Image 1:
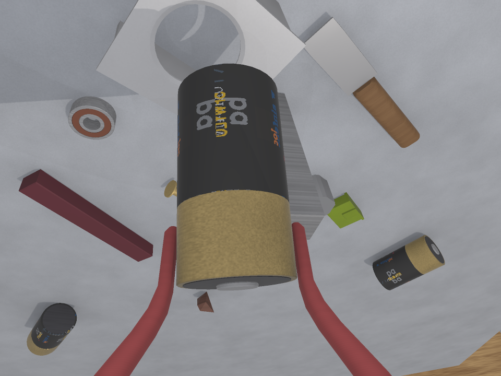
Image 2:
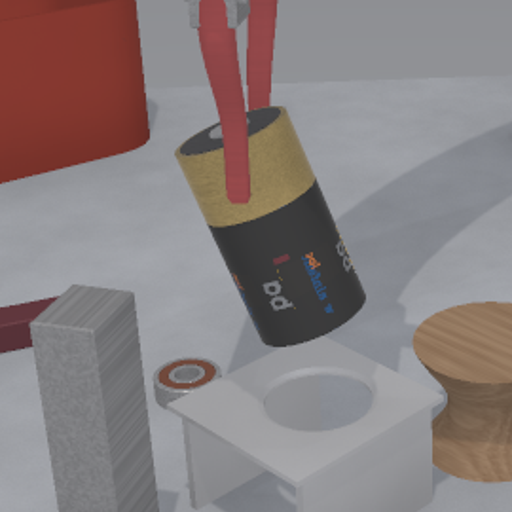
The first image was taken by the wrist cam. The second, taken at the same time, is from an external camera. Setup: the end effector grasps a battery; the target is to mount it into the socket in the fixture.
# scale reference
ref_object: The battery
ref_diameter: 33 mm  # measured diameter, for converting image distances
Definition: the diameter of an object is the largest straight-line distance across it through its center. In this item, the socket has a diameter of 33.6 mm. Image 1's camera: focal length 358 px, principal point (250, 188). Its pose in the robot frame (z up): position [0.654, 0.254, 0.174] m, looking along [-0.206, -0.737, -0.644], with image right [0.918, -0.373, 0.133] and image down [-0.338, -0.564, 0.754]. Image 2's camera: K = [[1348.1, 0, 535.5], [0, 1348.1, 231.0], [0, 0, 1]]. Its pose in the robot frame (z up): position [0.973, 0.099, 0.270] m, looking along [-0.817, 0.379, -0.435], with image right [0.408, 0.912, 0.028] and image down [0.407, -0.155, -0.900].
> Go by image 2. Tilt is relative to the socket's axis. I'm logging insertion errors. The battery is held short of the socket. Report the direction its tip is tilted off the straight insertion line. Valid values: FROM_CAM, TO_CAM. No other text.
TO_CAM

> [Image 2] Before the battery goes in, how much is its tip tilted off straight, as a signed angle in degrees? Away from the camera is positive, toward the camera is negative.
-7°

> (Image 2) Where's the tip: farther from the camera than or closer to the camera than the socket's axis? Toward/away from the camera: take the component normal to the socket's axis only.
closer

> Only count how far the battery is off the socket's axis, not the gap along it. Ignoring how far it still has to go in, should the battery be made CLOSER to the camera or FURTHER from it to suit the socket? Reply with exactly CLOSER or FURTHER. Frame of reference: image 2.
FURTHER

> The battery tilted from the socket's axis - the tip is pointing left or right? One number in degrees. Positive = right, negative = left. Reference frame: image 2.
19

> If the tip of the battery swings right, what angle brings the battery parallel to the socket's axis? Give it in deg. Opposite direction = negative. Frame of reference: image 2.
-19
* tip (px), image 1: (228, 95)
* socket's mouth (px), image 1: (198, 49)
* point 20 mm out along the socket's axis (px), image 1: (200, 77)
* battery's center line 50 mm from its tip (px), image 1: (235, 244)
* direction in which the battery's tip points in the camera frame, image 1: [-0.06, -0.94, 0.35]
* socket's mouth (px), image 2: (318, 398)
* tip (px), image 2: (313, 317)
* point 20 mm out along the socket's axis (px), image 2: (315, 342)
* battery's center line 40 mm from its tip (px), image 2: (260, 197)
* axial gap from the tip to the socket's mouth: 33.5 mm
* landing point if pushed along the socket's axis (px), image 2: (318, 413)
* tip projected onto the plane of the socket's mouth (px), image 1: (220, 45)

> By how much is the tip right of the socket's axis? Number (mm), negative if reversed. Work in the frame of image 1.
8.6

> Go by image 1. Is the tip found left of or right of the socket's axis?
right

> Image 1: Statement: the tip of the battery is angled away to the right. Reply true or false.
true

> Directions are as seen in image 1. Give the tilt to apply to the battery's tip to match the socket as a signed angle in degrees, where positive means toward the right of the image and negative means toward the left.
-4°

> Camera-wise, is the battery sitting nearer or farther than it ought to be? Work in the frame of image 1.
nearer

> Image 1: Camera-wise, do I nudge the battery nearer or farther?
farther
